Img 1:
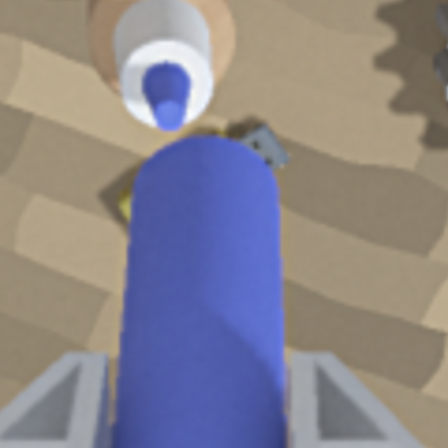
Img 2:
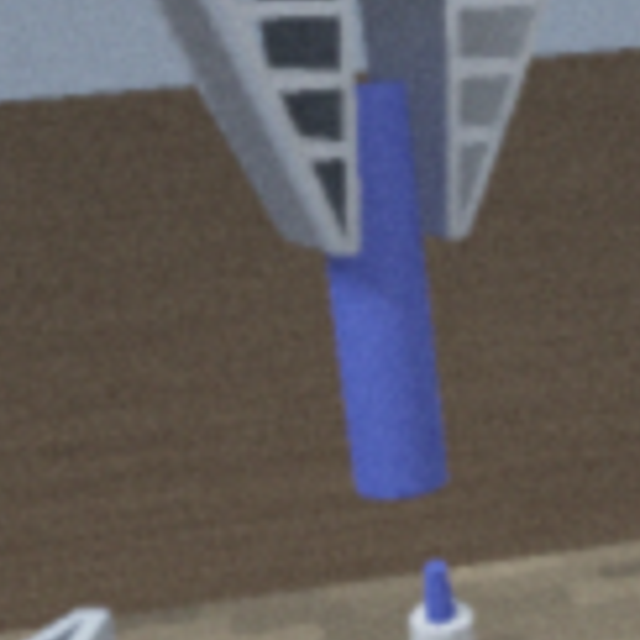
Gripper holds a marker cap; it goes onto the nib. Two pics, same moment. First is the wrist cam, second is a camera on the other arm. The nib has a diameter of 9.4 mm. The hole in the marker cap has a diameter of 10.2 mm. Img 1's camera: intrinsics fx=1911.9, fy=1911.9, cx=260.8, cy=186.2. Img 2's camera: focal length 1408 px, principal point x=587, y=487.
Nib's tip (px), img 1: x=169, y=116
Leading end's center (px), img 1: x=205, y=196
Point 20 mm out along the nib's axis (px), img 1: x=179, y=209
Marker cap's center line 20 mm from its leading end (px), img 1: x=201, y=341
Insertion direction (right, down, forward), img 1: [-0.08, -0.40, 0.91]
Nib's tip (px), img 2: x=435, y=567
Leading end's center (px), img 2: x=402, y=485
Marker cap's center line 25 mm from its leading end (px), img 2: x=380, y=299
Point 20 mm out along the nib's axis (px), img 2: x=421, y=435
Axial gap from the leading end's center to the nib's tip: 12.6 mm
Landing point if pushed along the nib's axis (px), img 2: x=412, y=566
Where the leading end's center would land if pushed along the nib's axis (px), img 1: x=197, y=139
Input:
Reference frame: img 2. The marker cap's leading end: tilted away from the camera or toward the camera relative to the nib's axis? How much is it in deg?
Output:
Toward, 9 degrees
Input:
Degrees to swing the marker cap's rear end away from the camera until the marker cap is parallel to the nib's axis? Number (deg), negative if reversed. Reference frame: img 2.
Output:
-9
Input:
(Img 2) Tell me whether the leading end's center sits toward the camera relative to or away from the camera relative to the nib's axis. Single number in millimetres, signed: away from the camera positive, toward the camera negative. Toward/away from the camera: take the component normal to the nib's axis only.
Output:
0.9
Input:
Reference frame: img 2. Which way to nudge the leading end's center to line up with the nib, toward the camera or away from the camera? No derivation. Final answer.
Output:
Toward
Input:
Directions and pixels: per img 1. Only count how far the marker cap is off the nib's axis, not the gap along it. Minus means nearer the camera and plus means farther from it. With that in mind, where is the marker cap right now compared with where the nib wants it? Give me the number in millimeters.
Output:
+2.5 mm
